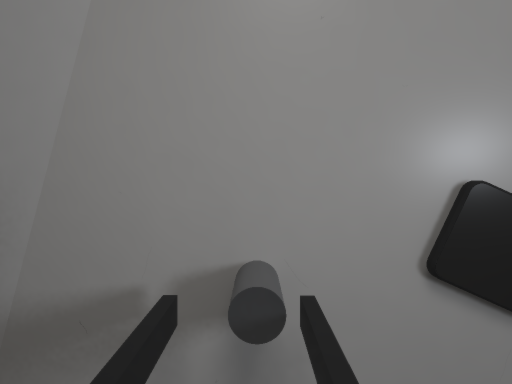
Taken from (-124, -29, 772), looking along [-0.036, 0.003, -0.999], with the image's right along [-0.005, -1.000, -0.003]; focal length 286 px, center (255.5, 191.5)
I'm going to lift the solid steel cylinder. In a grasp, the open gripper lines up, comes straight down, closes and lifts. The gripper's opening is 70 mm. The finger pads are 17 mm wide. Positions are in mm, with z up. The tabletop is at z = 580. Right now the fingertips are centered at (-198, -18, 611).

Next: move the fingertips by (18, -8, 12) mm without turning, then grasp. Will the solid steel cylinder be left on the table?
No
